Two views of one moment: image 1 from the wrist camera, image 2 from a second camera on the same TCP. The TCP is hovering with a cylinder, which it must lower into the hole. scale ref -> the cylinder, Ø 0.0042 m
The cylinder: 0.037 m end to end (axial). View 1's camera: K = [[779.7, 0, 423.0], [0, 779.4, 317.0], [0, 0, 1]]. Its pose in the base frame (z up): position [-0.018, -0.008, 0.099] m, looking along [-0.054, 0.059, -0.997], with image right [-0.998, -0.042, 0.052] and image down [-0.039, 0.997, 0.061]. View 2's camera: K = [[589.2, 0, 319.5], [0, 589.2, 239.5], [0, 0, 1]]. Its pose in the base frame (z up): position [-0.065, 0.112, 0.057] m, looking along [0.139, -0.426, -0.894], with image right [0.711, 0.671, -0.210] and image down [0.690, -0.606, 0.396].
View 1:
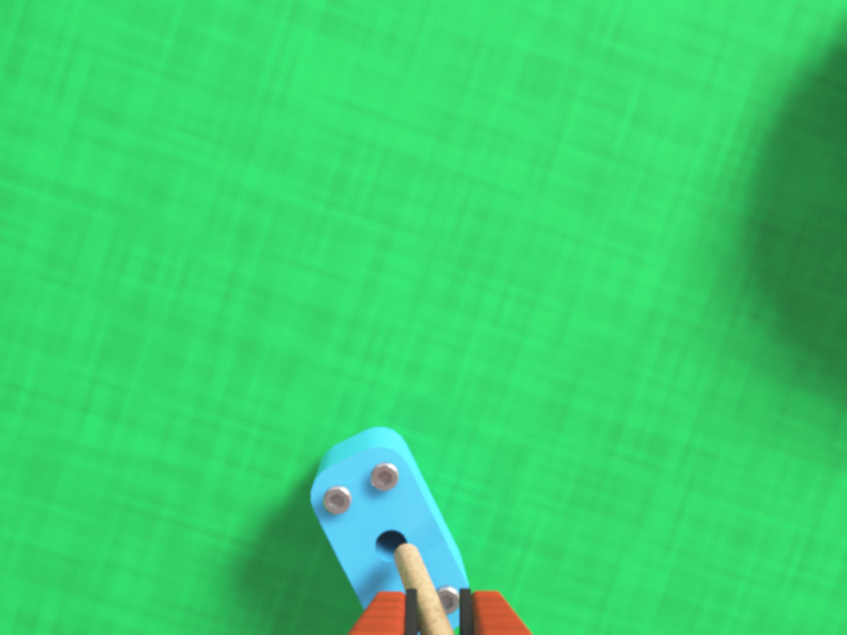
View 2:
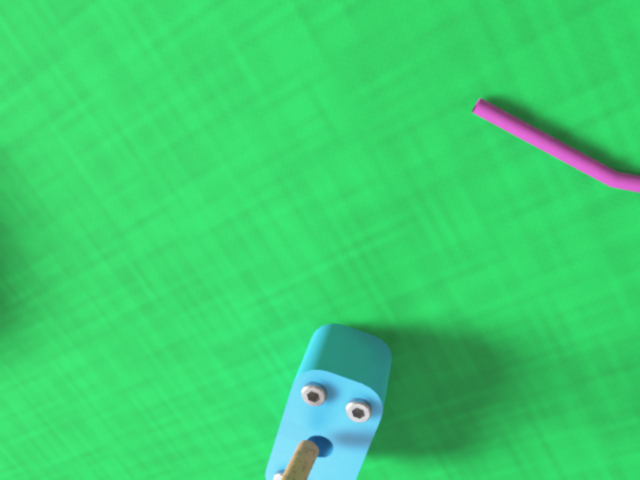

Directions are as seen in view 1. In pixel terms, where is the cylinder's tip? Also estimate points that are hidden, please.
(406, 555)

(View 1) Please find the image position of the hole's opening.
(391, 546)

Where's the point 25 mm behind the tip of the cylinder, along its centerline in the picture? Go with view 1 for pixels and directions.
(432, 623)

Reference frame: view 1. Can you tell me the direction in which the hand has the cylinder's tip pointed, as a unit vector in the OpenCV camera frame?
[-0.16, -0.06, 0.98]

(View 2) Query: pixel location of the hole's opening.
(319, 446)

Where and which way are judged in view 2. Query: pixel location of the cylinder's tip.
(308, 448)

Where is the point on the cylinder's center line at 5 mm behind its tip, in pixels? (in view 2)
(300, 466)

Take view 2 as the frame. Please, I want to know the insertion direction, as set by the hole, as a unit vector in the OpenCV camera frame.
[0.21, -0.40, 0.89]

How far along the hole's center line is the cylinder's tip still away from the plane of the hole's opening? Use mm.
3.1 mm

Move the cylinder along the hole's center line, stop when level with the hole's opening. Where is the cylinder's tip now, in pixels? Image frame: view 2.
(312, 437)

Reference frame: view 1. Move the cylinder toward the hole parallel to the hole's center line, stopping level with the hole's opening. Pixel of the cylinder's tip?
(405, 548)

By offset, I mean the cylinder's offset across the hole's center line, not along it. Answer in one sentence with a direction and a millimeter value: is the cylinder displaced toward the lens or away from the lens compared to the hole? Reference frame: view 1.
It is displaced 0.7 mm away from the lens.

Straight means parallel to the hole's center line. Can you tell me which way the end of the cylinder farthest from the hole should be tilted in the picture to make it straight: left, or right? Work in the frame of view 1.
Left

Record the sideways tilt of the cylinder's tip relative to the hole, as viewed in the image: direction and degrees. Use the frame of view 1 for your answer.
Left, 6.4°

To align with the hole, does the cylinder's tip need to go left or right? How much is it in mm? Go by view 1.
Left, 2.4 mm

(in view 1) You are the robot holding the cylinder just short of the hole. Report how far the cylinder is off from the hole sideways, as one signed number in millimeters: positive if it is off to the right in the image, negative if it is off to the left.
+2.4 mm

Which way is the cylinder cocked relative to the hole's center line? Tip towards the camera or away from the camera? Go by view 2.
Away
